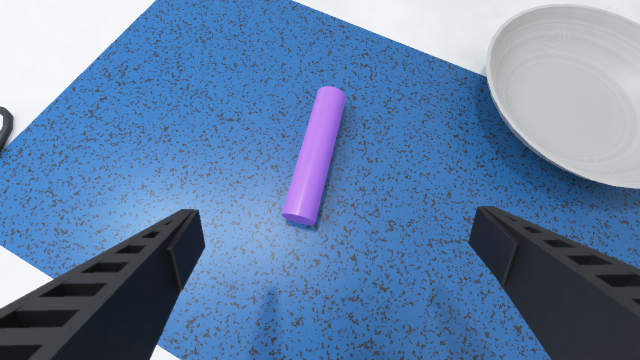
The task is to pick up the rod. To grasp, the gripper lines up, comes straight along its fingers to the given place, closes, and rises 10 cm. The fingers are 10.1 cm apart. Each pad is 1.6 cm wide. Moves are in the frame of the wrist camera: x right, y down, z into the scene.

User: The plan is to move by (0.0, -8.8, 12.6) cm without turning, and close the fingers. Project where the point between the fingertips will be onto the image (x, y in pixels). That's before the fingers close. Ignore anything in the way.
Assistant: (328, 91)

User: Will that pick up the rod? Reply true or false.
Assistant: true

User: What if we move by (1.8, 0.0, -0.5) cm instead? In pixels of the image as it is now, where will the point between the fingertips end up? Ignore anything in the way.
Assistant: (388, 228)

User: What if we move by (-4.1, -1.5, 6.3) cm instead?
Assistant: (261, 184)

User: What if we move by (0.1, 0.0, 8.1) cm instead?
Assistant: (332, 206)

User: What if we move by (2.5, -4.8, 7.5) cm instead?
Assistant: (370, 131)
